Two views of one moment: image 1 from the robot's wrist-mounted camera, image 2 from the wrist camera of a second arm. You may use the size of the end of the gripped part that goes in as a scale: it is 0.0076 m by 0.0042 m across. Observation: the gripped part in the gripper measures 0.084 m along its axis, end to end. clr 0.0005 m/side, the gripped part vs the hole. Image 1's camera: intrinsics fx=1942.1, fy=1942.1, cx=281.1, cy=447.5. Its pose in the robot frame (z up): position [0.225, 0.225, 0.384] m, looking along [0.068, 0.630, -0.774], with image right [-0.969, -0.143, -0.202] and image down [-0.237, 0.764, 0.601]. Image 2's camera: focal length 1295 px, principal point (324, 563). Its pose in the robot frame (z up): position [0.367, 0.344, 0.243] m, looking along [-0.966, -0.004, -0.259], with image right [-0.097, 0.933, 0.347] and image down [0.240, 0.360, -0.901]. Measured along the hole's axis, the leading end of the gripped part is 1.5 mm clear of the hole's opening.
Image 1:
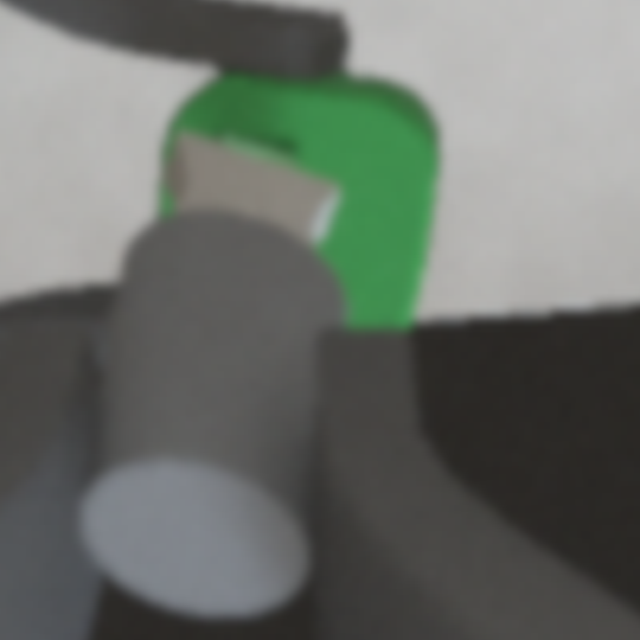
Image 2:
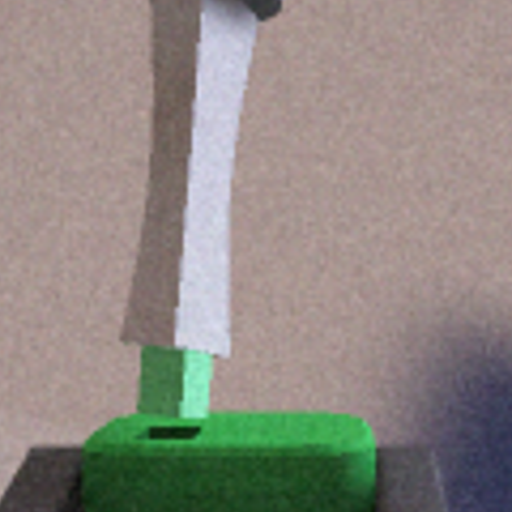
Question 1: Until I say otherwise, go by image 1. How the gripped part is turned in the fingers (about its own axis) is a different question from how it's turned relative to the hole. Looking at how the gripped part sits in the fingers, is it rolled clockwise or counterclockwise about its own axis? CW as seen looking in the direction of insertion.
clockwise
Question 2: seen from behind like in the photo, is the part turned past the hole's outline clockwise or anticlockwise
clockwise
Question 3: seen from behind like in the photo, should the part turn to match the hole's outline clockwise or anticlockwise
anticlockwise
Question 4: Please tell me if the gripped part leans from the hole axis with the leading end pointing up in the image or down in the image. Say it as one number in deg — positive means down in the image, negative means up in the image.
-6.0
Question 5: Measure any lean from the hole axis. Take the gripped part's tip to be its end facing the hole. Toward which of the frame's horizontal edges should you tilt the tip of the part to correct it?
Toward the bottom edge
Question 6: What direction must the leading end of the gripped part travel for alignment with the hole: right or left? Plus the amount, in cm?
0.0 cm
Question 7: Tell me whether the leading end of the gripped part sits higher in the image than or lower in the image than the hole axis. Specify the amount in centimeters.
0.0 cm
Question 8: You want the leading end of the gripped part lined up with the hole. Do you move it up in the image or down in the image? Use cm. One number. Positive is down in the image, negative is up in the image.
0.0
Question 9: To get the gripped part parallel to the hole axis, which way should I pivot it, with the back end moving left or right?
left
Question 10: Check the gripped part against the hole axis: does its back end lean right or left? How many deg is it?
right, 5.4°
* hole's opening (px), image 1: (253, 161)
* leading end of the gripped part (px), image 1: (253, 165)
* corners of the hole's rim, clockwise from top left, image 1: (213, 129), (299, 140), (293, 192), (208, 181)
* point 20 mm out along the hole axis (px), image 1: (223, 196)
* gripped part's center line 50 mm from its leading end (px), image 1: (226, 341)
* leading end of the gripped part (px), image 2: (172, 416)
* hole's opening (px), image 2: (170, 432)
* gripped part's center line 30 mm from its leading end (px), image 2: (199, 86)
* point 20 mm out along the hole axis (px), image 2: (165, 211)
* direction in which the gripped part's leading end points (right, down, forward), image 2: [-0.09, 0.99, 0.12]
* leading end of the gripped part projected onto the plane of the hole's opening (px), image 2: (173, 432)
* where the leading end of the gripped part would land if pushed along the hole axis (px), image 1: (255, 163)
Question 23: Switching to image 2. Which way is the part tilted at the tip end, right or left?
Left
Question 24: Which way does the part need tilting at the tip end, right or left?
Right
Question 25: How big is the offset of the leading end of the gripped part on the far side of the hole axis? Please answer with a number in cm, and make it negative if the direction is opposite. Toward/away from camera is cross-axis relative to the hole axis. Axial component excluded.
0.0
